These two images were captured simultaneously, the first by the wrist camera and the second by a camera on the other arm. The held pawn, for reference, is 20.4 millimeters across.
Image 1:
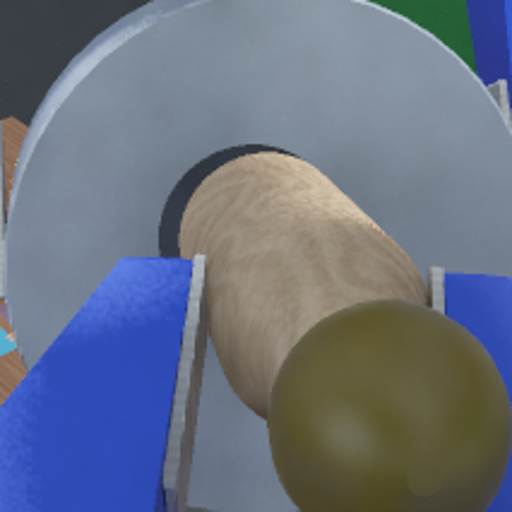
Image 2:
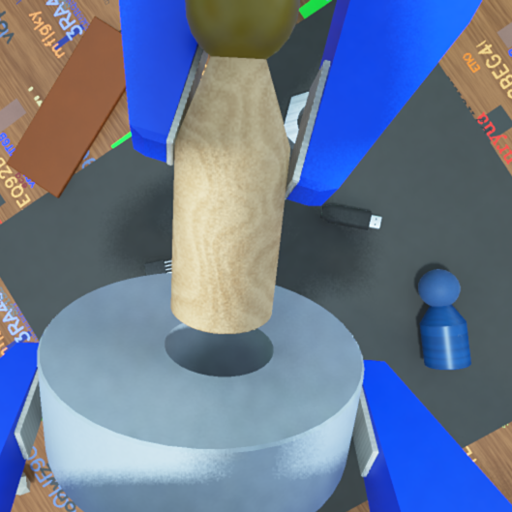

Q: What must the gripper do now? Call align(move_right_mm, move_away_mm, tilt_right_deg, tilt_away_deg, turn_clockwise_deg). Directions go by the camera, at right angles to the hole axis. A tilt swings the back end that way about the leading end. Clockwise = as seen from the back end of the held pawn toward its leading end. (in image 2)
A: align(0.1, 2.4, 0, 0, 0)
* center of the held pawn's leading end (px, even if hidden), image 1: (264, 236)
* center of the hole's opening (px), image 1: (250, 235)
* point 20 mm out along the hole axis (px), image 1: (279, 281)
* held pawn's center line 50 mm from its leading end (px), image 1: (371, 397)
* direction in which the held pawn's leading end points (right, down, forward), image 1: [-0.18, -0.11, 0.98]
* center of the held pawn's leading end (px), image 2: (221, 309)
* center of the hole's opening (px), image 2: (219, 344)
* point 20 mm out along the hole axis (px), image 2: (225, 258)
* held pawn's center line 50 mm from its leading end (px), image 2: (239, 39)
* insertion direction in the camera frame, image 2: [-0.05, 0.92, 0.38]
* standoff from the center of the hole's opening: 9.8 mm
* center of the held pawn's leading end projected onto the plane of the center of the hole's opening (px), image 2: (218, 350)
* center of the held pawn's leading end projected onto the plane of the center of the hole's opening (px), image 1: (251, 216)
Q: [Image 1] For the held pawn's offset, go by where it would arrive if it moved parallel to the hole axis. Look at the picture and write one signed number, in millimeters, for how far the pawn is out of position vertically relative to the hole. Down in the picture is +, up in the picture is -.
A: -2.4 mm
